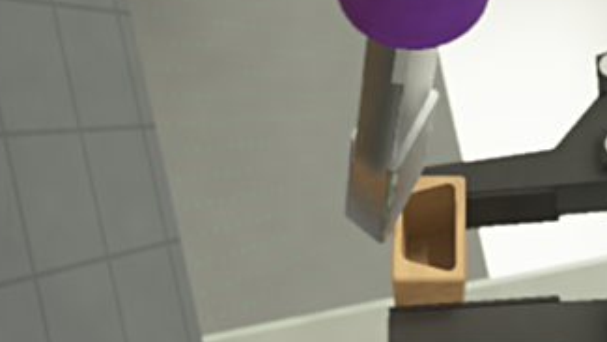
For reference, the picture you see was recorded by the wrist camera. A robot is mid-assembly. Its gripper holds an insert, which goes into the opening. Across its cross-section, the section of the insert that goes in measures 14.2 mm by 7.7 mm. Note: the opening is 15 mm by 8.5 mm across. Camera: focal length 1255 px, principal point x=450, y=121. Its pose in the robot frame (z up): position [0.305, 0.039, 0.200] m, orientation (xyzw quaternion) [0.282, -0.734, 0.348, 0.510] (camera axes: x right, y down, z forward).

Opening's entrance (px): x=428, y=226
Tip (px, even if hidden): x=380, y=198
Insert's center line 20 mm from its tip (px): x=392, y=122
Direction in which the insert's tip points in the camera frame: [-0.13, 0.55, 0.82]
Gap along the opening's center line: 12 mm
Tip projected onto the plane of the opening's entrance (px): x=383, y=232
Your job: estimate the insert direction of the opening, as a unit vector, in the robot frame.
[-0.86, -0.39, -0.32]
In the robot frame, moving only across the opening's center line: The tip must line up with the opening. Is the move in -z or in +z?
+z
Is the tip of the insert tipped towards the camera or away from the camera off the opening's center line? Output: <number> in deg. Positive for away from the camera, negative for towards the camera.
-2.9
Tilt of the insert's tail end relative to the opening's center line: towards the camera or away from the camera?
Away
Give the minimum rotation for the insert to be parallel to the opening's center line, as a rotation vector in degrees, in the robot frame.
[-4, 6, 3]
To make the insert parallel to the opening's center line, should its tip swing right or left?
Right
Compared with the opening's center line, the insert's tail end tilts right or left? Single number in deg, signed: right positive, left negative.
7.5
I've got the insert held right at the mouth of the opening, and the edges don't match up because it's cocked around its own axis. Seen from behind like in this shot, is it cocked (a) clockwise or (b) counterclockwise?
a
